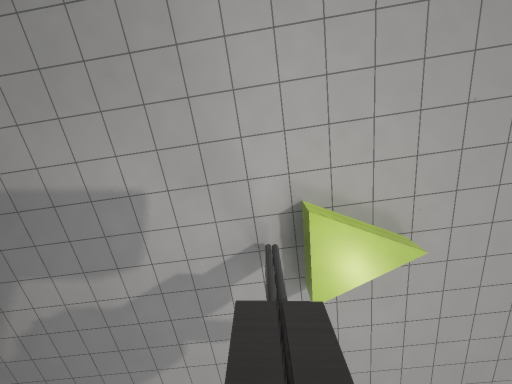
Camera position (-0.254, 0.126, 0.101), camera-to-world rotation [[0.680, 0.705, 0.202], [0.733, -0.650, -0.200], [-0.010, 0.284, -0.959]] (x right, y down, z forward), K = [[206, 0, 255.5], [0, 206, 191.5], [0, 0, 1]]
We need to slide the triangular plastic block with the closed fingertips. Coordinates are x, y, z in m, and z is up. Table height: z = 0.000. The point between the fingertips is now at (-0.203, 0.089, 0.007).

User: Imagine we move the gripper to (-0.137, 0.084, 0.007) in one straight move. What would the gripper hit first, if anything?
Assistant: The triangular plastic block
